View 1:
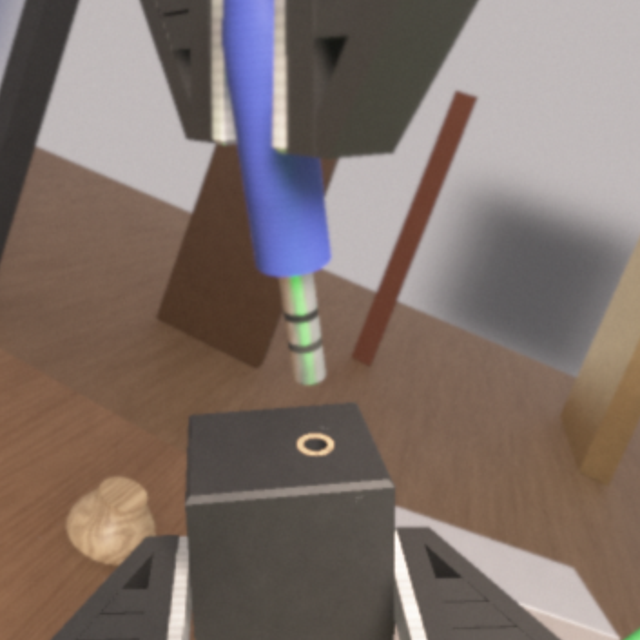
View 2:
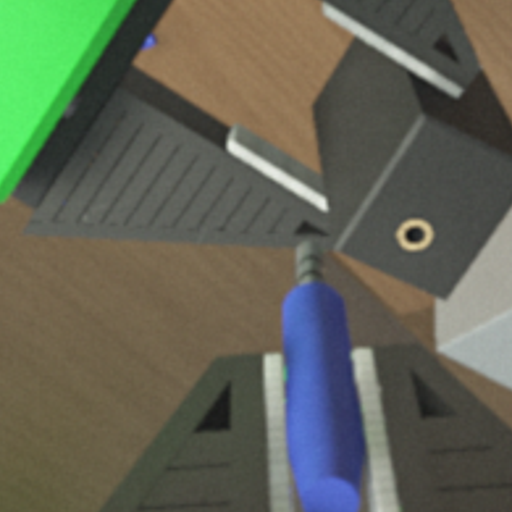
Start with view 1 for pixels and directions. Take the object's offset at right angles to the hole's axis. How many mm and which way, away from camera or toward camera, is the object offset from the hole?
25.0 mm toward the camera.

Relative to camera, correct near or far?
Far

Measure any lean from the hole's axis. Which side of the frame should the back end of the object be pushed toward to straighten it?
Right

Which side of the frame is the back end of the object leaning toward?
Left

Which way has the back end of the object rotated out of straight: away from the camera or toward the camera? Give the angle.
Toward the camera, 6.4°

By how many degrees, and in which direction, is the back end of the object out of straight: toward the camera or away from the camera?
6.4°, toward the camera
